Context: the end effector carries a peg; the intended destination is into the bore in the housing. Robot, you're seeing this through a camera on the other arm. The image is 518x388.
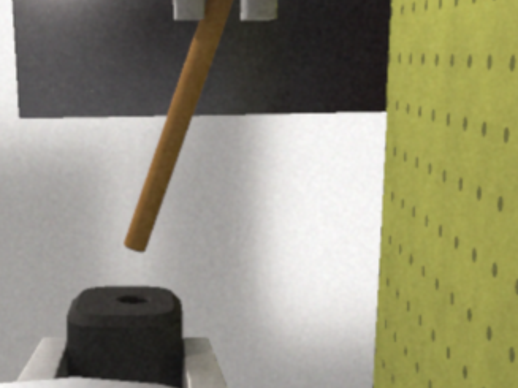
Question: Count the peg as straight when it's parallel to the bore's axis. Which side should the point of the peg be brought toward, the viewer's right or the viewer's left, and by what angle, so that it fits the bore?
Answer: The viewer's right, 19°

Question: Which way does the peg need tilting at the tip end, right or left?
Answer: Right

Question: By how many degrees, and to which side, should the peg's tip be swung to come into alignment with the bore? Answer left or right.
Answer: 19 degrees, right

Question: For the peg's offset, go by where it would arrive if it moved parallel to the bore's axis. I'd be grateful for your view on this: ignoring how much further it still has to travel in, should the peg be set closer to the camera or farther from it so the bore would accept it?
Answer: closer

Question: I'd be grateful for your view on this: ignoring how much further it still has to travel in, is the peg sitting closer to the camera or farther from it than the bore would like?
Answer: farther

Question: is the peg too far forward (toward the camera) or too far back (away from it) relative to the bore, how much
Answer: too far back, 4.2 mm
